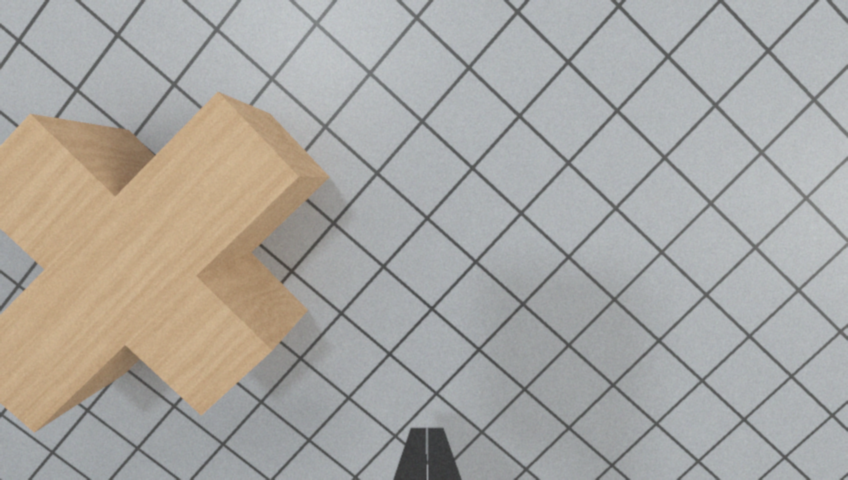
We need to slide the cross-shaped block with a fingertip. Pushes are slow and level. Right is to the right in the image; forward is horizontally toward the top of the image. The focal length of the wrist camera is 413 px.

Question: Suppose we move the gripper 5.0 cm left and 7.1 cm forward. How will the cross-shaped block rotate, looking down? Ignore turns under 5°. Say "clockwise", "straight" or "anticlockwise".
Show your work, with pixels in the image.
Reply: The push goes from (427, 455) to (154, 102).
In the image, it goes mostly up.
The center of mass is at (162, 259). Projected to the push's height, it's at (144, 265).
The push's line passes right of the center of mass.
Pushing up, right of the center of mass, turns it counterclockwise.
Answer: anticlockwise
